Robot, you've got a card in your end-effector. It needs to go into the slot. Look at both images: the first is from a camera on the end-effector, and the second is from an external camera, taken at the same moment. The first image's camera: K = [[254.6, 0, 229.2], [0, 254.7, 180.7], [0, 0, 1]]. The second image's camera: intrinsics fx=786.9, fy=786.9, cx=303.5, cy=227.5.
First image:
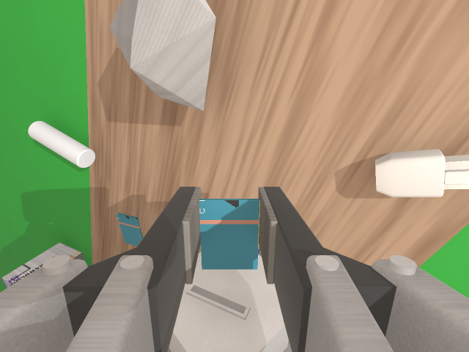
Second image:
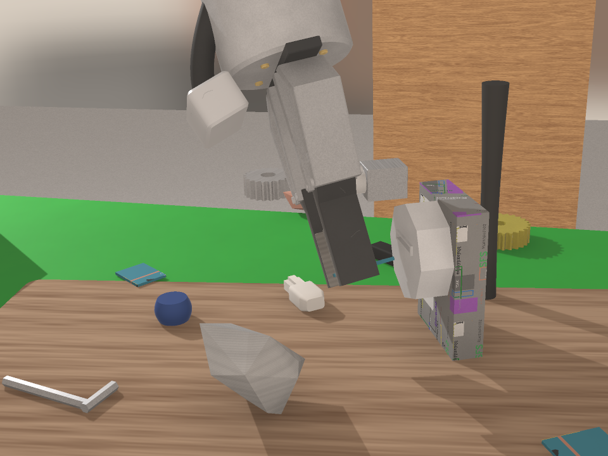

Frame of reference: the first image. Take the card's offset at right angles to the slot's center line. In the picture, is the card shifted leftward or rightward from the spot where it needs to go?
It's shifted rightward.
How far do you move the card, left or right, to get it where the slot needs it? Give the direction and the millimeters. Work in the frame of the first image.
5 mm left
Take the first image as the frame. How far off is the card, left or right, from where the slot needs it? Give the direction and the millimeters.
5 mm right
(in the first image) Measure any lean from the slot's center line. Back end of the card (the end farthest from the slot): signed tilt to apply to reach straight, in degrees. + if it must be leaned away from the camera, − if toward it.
-10°
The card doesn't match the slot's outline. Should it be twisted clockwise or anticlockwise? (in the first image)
clockwise
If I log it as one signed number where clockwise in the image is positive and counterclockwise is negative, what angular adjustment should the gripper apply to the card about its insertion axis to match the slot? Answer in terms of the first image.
26°
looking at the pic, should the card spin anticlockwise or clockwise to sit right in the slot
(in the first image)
clockwise
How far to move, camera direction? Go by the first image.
9 mm toward the camera.
